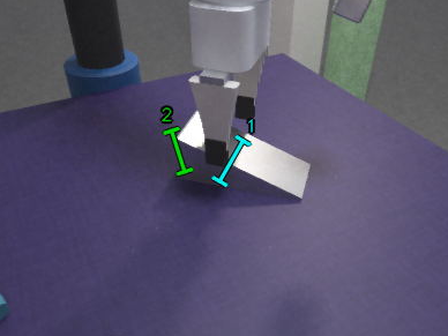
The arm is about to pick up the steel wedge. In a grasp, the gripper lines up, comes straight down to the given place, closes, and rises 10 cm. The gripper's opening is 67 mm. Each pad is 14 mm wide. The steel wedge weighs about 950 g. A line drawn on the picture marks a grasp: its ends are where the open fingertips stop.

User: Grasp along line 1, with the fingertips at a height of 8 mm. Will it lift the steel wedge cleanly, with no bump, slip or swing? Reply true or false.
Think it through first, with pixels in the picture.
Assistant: Open fingertips: (219, 181) and (243, 140)
Way in: clear.
The fingers overlap it by 22 mm from their tips.
Width at the pads: 50 mm
Once gripped, the pads press on it head-on.
Weight: about 950 g
Center of mass: (229, 156), 1 mm horizontally from the middle of where it's gripped
The pads can hold that.
Answer: true
